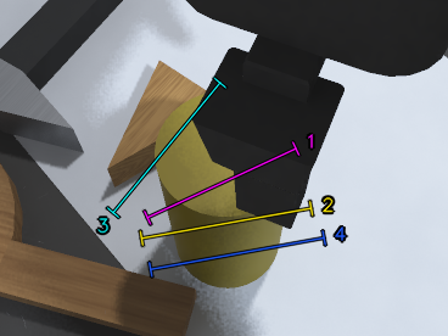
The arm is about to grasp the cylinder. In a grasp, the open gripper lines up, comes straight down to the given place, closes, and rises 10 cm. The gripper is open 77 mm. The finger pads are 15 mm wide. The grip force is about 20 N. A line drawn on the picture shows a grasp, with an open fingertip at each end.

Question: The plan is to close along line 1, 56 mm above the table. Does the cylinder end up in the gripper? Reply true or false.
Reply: true
